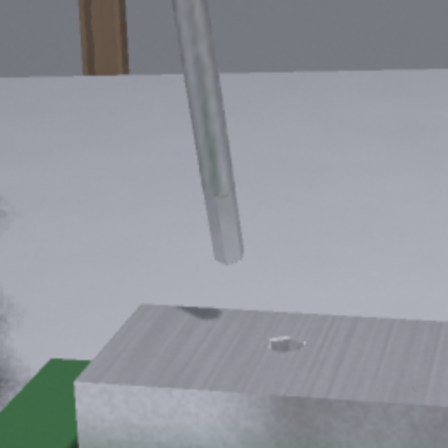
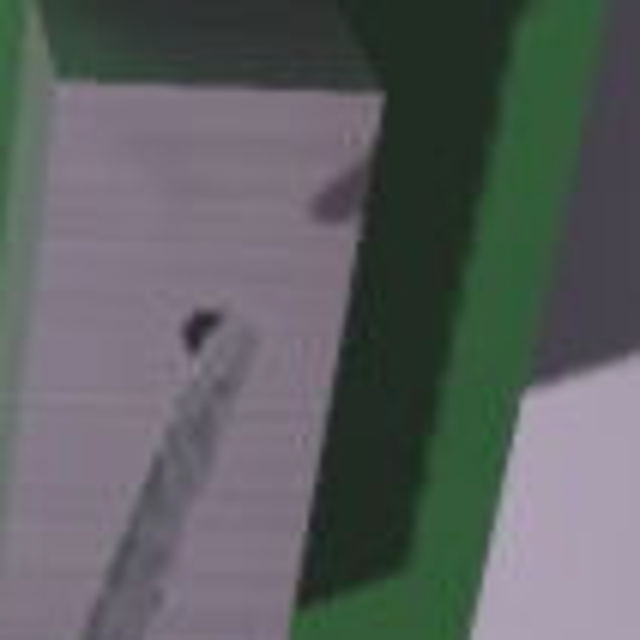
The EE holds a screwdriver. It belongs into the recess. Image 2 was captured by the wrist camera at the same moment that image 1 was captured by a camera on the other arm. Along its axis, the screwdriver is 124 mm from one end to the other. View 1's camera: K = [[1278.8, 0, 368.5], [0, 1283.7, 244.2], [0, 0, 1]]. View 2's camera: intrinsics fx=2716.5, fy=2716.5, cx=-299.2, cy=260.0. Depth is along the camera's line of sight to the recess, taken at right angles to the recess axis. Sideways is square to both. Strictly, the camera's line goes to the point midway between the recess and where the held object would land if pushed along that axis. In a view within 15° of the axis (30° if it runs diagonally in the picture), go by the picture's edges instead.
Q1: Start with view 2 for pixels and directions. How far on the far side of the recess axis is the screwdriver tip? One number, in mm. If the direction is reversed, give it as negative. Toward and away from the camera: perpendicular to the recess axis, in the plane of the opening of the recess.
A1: -6.1
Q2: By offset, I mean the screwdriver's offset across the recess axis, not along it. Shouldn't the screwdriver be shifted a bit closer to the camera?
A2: No
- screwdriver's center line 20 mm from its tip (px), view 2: (181, 467)
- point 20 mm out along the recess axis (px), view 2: (257, 474)
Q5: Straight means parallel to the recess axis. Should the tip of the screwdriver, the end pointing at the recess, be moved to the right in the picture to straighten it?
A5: No
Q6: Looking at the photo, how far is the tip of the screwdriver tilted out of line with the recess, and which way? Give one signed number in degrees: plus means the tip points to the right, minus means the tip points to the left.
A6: 18°
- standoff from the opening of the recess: 10.9 mm
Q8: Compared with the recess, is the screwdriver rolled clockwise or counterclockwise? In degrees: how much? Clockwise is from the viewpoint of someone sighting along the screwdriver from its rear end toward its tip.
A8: Can't tell exactly from this view: probably between 9° clockwise and 21° counterclockwise. A closer look or another angle would help.
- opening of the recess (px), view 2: (210, 334)
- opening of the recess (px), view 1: (285, 344)
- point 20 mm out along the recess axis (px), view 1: (282, 181)
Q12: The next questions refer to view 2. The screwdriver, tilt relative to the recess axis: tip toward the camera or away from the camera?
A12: away
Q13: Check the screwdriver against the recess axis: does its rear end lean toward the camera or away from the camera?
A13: toward
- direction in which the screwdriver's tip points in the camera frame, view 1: [0.05, 0.78, 0.62]
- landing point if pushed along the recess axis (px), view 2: (209, 263)
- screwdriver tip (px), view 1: (229, 256)
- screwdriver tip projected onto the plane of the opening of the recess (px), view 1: (232, 343)
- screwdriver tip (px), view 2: (234, 334)
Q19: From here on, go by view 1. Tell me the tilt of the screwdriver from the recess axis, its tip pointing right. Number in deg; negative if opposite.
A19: +5
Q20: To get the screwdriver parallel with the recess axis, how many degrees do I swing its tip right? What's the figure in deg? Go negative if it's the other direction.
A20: -5
